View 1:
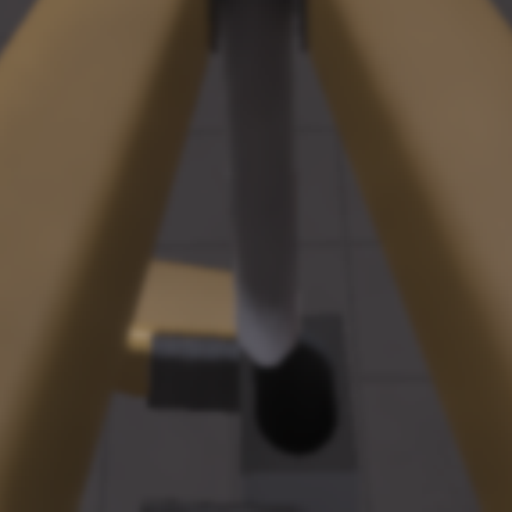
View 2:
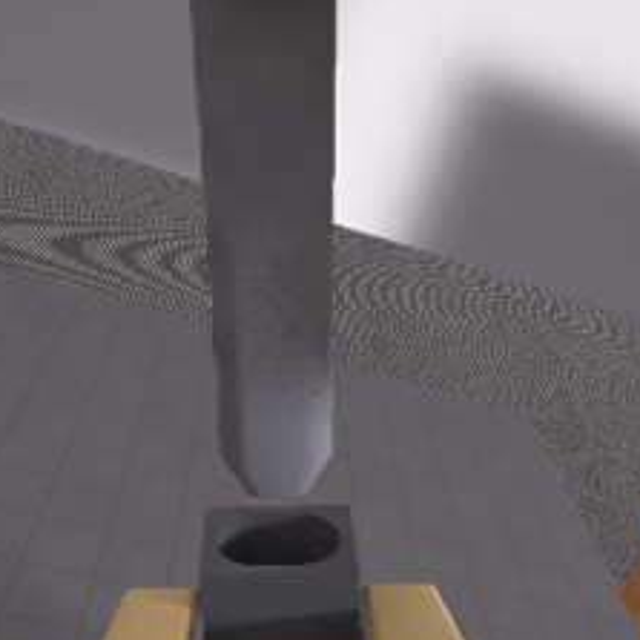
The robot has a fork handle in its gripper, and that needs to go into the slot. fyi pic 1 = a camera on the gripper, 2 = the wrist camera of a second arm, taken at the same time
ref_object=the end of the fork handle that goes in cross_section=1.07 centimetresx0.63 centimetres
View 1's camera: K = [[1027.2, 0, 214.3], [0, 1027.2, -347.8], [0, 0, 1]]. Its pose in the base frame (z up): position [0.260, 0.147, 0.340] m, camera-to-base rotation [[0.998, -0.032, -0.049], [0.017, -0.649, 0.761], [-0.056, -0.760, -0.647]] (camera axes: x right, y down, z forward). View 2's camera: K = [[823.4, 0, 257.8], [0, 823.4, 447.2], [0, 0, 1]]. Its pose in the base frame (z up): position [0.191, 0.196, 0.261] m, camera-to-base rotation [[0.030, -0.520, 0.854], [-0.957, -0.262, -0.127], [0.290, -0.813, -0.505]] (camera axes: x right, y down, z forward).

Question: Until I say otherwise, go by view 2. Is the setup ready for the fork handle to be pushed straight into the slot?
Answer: Not yet. Shift the fork handle 2.7 mm further from the camera. Then slide it straight in.
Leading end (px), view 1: (267, 334)
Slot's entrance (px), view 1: (294, 388)
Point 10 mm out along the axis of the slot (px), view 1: (293, 324)
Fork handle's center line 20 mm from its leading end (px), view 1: (262, 192)
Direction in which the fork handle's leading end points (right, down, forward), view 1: [0.04, 0.93, 0.37]
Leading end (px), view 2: (276, 486)
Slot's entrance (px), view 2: (278, 538)
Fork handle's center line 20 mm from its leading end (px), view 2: (271, 292)
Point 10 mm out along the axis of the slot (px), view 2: (276, 459)
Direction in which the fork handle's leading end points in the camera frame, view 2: [0.03, 0.86, 0.51]
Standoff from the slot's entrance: 8.6 mm
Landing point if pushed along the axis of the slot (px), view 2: (278, 554)
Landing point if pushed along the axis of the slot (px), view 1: (269, 388)
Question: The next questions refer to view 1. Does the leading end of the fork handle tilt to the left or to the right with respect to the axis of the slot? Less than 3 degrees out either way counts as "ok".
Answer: ok
